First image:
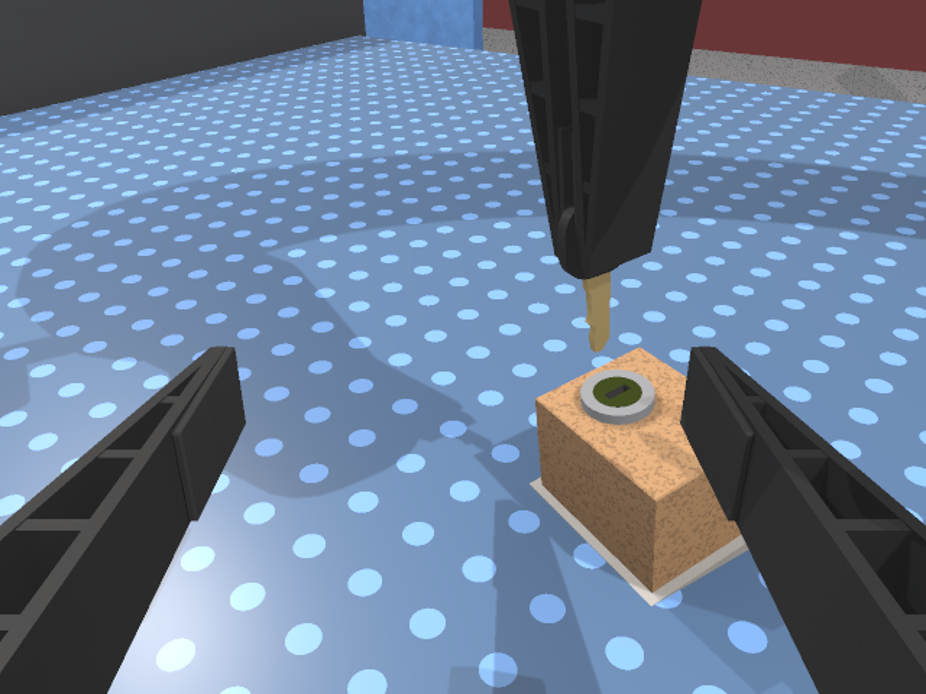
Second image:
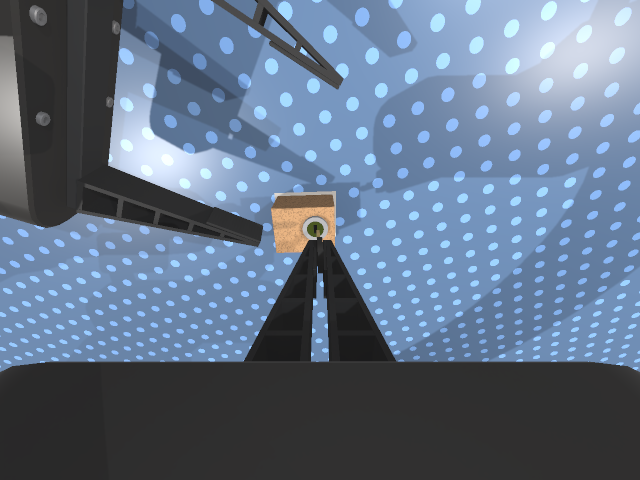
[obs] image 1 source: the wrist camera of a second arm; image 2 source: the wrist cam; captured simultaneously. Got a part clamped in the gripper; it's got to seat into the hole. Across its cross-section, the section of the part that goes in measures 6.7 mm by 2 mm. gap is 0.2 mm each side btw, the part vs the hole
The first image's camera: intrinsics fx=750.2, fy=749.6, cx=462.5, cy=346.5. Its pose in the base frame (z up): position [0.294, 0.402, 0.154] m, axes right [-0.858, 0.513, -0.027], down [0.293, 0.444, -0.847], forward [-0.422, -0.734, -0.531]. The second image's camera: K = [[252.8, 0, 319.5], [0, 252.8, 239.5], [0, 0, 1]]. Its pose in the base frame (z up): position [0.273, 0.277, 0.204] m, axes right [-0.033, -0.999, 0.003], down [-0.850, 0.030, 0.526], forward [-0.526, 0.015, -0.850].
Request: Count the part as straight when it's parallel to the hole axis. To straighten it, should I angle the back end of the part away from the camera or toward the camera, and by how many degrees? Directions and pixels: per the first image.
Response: Toward the camera, 4 degrees

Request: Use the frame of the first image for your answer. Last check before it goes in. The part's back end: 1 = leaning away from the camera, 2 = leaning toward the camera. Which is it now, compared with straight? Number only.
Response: 1

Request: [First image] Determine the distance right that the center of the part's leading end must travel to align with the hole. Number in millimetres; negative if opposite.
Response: 5.2

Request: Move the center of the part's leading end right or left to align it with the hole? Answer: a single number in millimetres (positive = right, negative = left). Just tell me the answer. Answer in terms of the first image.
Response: 5.2

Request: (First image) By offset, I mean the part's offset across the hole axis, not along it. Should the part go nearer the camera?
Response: No
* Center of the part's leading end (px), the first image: [596, 349]
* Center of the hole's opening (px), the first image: [617, 391]
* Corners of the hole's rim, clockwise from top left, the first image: [603, 394], [624, 384], [630, 388], [609, 399]
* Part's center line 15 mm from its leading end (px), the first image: [596, 297]
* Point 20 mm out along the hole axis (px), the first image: [617, 328]
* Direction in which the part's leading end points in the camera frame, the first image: [0.10, 0.85, 0.52]
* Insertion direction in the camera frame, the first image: [0.12, 0.81, 0.57]
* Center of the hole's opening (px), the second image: [315, 229]
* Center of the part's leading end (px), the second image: [317, 231]
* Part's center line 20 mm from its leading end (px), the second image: [319, 245]
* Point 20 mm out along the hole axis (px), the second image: [314, 241]
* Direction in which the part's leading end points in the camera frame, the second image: [-0.04, -0.48, 0.88]
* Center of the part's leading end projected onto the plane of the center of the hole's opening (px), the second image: [318, 223]
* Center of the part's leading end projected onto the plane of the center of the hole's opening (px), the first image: [597, 394]

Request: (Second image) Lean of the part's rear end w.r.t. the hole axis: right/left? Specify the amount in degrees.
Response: 3° right

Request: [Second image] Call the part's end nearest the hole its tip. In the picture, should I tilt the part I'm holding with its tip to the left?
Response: No
